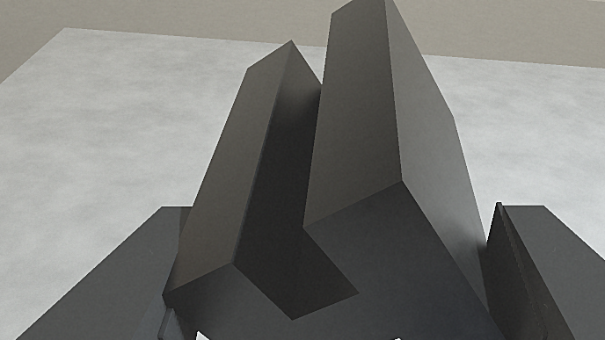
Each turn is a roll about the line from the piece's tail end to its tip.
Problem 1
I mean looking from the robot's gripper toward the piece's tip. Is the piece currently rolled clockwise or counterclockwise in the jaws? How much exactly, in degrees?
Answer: 31° counterclockwise
